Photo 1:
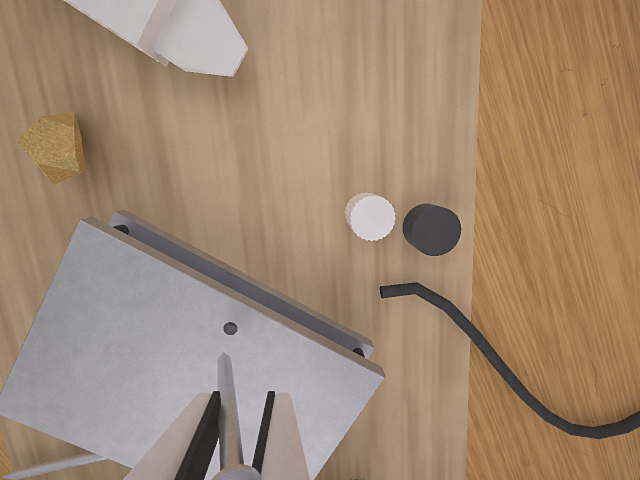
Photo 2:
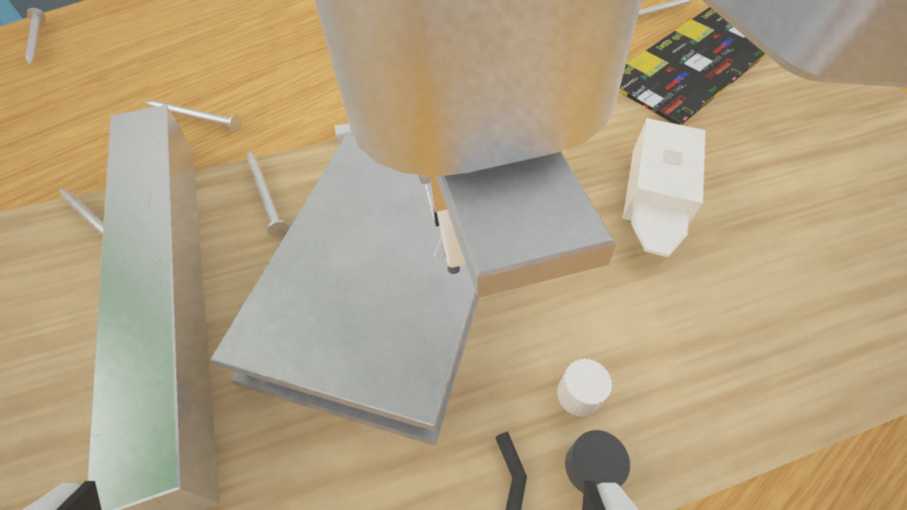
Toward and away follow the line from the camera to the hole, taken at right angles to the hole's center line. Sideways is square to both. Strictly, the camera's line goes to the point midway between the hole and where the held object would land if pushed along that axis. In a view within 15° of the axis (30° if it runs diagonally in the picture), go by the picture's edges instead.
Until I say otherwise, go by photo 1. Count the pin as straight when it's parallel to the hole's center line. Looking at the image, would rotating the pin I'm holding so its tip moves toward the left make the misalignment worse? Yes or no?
Yes
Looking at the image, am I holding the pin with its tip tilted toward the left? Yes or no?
Yes
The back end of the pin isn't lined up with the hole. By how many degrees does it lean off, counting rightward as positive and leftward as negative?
+11°
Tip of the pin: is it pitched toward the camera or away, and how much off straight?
Away, 12°
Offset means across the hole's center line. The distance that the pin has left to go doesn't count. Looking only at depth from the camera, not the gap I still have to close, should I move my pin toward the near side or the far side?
Toward the near side.
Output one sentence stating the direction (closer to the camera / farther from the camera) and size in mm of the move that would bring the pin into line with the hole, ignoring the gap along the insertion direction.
Move it 7 mm closer to the camera.
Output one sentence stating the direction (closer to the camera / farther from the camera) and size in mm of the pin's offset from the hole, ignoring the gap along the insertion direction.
The pin is 7 mm farther from the camera.
